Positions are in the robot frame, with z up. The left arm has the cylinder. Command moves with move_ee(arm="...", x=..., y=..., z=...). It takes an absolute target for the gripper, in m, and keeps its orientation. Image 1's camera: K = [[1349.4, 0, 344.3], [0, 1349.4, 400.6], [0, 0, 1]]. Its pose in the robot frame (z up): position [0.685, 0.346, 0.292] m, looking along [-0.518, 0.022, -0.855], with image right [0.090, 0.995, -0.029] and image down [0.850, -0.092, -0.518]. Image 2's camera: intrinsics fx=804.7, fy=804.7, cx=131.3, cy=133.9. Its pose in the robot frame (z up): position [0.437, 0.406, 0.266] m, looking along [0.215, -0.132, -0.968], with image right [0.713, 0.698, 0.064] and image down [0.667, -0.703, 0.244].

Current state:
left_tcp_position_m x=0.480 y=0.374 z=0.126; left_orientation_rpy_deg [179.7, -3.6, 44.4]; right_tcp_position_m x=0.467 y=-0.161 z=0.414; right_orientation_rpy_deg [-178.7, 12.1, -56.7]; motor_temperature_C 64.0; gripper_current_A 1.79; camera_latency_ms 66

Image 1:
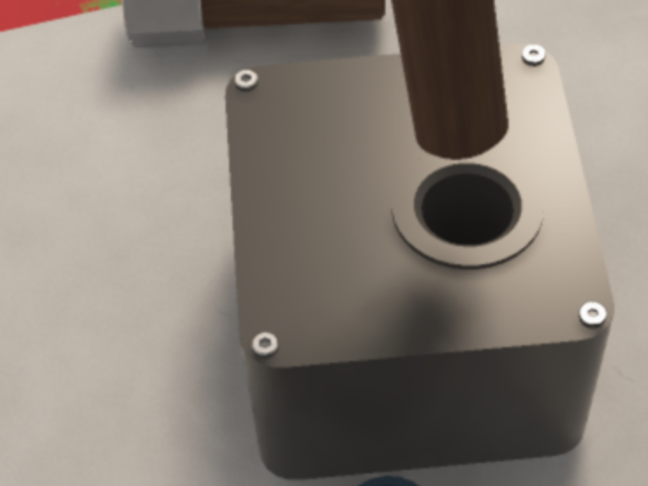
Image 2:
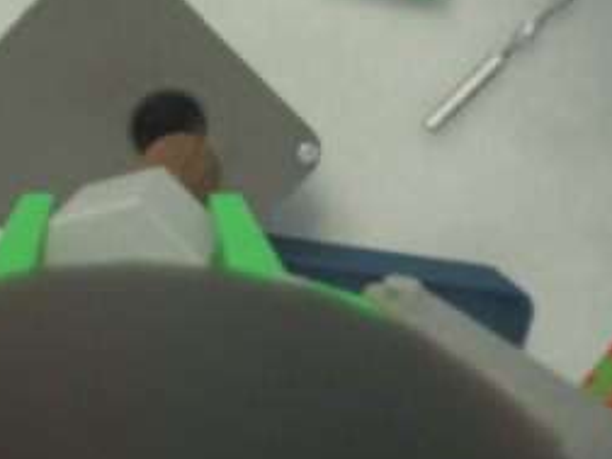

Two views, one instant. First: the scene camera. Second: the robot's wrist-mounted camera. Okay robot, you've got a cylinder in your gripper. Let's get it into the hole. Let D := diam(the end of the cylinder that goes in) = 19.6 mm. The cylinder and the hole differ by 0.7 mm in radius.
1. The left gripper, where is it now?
x=0.480 y=0.374 z=0.126
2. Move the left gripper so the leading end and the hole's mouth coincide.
move_ee(arm="left", x=0.477, y=0.377, z=0.100)
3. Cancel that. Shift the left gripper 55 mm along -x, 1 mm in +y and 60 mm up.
move_ee(arm="left", x=0.425, y=0.375, z=0.186)
